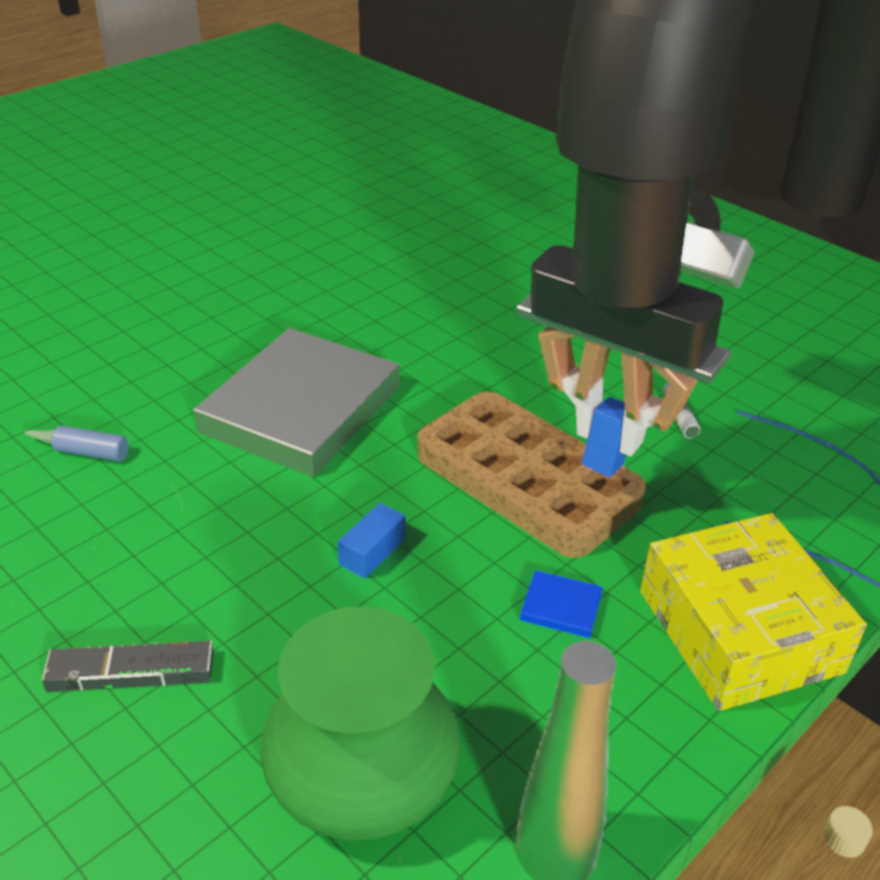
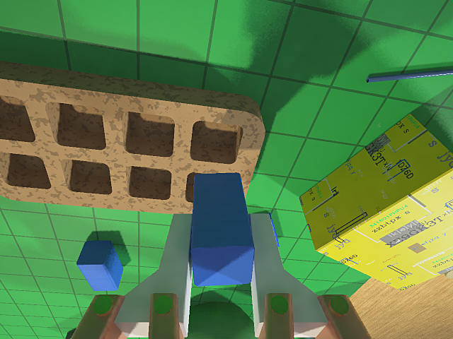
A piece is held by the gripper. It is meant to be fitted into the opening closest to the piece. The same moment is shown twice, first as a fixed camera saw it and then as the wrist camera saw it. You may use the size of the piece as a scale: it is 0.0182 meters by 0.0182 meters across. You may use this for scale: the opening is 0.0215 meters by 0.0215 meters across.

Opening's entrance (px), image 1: (605, 480)
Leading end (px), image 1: (602, 463)
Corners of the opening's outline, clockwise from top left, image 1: (578, 480), (601, 463), (632, 480), (609, 499)
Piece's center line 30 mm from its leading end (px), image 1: (614, 418)
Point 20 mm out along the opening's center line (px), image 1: (609, 454)
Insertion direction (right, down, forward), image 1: [-0.02, 0.78, 0.63]
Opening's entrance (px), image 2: (215, 143)
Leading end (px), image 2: (217, 191)
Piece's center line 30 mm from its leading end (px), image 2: (221, 250)
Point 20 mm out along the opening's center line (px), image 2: (215, 174)
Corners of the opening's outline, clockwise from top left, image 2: (193, 119), (244, 126), (235, 164), (189, 159)
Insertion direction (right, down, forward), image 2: [-0.02, -0.65, 0.76]
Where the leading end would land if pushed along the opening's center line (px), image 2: (217, 160)
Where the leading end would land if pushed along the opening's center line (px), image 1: (598, 490)
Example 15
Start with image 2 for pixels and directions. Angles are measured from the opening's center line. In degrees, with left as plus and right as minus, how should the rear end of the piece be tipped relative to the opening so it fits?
+2°
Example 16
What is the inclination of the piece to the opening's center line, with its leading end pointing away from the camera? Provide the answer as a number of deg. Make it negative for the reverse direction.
7
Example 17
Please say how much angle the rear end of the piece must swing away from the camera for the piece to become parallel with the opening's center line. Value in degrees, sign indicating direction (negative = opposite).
7
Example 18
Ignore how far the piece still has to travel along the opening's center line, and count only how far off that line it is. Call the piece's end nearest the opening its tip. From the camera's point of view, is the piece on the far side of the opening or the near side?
The far side
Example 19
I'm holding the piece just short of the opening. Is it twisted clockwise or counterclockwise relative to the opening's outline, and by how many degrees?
Counterclockwise, 9 degrees.
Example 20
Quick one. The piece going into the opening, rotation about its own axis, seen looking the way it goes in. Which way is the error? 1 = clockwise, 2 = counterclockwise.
2
